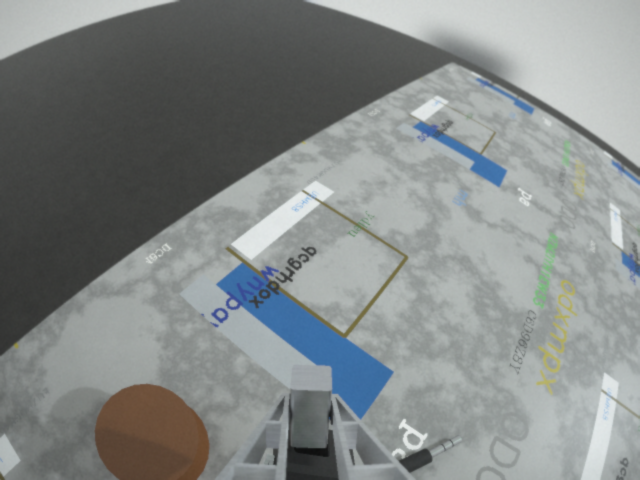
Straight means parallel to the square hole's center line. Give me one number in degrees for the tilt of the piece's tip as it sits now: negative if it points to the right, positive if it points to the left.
-12°

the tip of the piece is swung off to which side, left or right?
right

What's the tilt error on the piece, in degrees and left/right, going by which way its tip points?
12° right

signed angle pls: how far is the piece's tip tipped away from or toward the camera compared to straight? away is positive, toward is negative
+5°

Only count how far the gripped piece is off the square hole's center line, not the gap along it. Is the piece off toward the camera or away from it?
toward

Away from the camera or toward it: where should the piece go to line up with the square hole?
Away from it

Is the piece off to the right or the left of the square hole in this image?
The left

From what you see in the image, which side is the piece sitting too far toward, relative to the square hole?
The left
